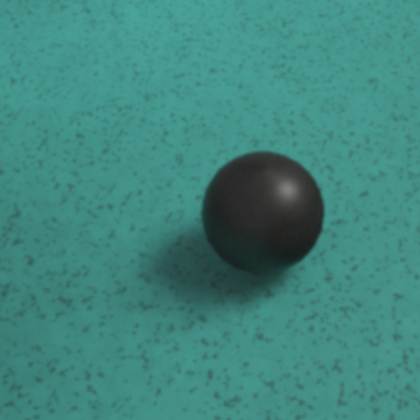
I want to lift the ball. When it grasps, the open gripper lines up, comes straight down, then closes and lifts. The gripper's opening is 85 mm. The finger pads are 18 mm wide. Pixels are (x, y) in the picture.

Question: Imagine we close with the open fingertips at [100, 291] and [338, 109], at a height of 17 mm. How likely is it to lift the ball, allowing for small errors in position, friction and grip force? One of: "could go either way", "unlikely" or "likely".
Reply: likely
